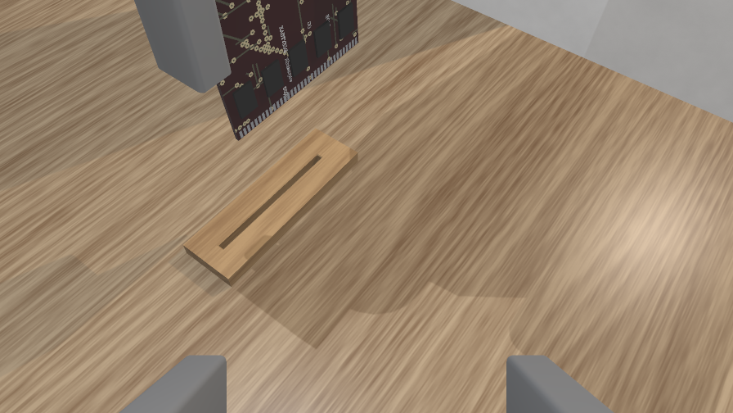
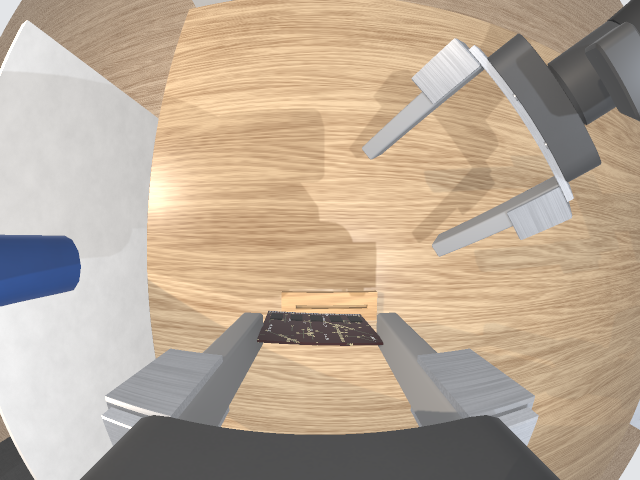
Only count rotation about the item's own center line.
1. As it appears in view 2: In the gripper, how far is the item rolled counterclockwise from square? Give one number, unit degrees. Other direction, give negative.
-3
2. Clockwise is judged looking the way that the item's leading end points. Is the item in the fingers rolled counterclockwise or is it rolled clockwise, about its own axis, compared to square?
Clockwise
